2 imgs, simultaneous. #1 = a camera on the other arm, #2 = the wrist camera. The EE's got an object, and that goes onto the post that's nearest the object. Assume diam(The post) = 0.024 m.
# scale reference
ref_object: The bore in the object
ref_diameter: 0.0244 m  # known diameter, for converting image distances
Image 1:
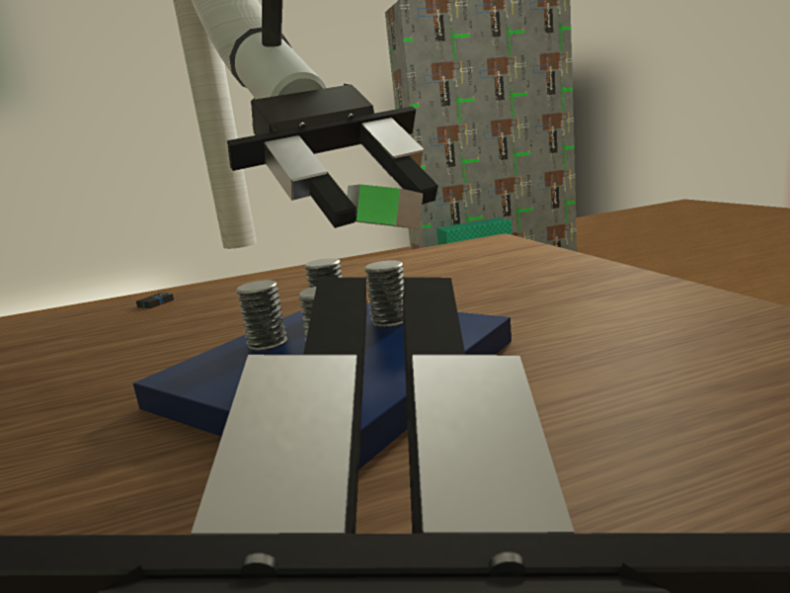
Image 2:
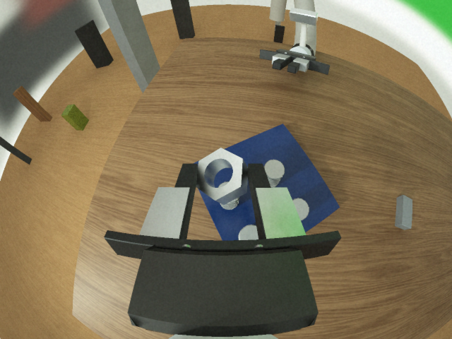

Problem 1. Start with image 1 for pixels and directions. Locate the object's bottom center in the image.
(381, 224)

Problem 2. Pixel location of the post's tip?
(383, 264)

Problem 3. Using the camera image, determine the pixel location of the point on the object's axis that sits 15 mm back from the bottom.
(384, 198)

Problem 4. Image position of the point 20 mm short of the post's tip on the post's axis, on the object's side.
(379, 231)

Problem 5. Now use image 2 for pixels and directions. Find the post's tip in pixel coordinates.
(227, 192)

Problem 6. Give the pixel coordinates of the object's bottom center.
(226, 180)

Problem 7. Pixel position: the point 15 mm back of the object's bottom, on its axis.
(220, 175)

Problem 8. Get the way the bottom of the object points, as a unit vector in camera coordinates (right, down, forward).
[0.33, 0.34, 0.88]

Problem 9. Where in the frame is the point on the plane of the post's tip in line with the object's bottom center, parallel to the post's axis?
(227, 188)

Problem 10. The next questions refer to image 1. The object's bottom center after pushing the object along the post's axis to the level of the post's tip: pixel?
(386, 265)

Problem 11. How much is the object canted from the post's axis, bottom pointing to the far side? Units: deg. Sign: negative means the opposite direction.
-9.1

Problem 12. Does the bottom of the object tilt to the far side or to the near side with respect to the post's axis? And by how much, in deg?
9.1° to the near side

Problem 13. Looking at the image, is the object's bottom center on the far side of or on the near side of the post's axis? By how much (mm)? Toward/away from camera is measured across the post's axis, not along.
3 mm to the near side

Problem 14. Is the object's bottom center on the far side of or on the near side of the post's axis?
Near side

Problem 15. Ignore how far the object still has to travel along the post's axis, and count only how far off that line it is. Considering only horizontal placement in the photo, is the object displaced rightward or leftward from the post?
It's displaced rightward.

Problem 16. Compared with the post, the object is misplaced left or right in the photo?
Right

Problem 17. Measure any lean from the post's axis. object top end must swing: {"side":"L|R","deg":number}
{"side":"L","deg":13.4}

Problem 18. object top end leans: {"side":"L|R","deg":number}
{"side":"R","deg":13.4}

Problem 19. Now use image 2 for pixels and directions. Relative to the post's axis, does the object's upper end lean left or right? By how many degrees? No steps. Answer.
16.1° left
